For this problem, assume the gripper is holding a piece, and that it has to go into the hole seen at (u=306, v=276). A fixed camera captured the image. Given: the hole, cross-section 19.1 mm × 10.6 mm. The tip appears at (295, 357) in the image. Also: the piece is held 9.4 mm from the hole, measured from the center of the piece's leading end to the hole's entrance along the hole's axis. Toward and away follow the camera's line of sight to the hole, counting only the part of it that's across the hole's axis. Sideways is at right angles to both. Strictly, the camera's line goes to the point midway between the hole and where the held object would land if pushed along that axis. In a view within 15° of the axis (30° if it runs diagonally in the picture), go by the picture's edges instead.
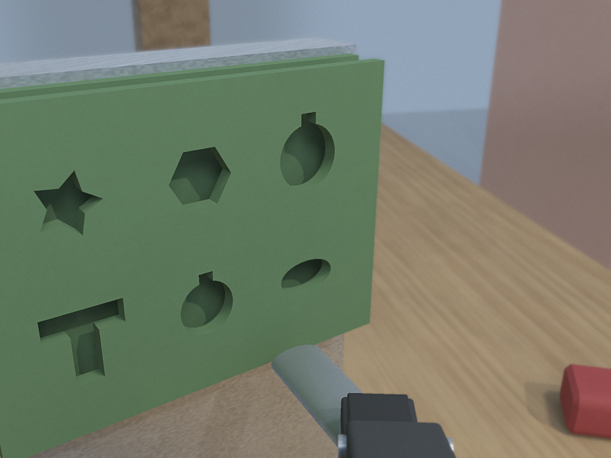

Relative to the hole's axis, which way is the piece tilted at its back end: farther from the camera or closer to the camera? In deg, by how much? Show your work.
Tip at (295, 357)
20 mm back along its center line: (328, 393)
If it were straight, that would be at (336, 390)
The difference has a component of 4.4 px closer to the camera
At about 2.26 px/mm, that's 4.4 / 2.26 = 1.9 mm
Its back end leans asin(1.9 / 20) = 5° that way, so its tip points farther from the camera
=> closer, 5°
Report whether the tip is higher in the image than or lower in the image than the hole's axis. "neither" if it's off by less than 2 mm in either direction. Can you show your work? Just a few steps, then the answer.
Tip at (295, 357), hole at (306, 276)
Gap along the axis ≈ 9.4 mm
Pushed straight in, it lands at (278, 343)
Its miss has a component of 71.6 px down in the image
Scale that way ≈ 3.23 px/mm
Offset = 71.6 / 3.23 = 22.2 mm
=> lower
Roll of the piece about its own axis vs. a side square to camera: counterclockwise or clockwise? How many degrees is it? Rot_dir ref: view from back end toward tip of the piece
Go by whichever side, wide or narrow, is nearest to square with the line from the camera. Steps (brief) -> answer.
Across its tip, its midline runs from (271, 364) to (319, 350)
Square to the camera, that would run from (275, 376) to (315, 338)
So it's rolled about 35° clockwise
=> clockwise, 35°
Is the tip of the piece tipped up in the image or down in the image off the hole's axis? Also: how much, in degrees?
up, 6°
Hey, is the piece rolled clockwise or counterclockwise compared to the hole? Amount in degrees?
0°
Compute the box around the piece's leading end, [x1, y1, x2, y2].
[271, 344, 319, 371]
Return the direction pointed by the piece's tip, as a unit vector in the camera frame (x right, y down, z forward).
[-0.47, -0.36, 0.81]
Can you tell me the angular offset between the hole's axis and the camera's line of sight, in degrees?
44°
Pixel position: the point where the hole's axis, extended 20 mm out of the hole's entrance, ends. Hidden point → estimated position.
(347, 301)
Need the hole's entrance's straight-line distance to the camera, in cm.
20.9 cm
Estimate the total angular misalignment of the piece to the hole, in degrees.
8°
